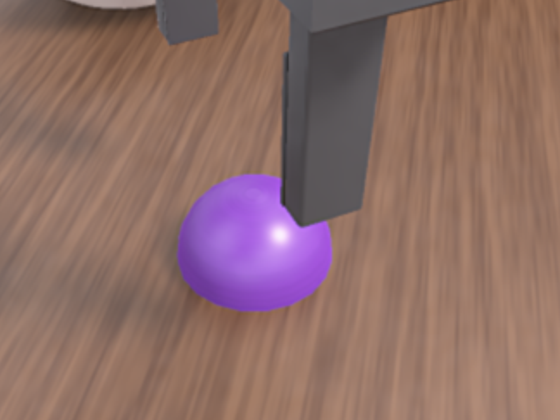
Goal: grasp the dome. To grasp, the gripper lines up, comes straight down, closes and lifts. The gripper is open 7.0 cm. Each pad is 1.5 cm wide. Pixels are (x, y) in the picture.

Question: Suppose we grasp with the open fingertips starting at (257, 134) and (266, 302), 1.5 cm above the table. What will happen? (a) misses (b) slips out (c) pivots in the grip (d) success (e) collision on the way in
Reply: b
